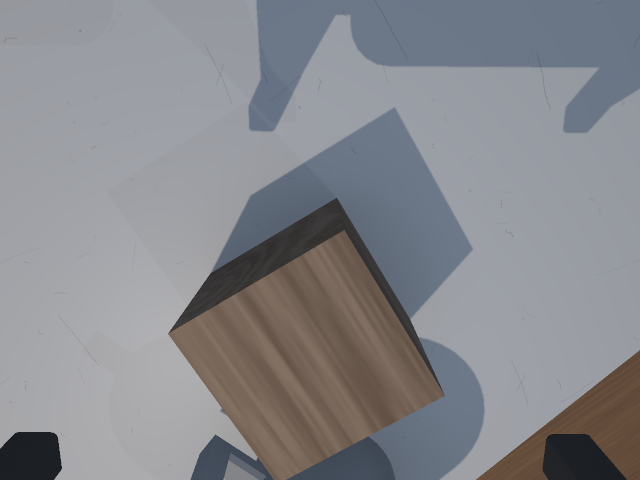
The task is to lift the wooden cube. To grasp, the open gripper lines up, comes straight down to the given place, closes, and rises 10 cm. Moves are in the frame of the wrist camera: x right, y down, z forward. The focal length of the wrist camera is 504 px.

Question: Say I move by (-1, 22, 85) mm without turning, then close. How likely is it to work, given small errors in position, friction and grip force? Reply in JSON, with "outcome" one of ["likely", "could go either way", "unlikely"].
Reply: {"outcome": "unlikely"}
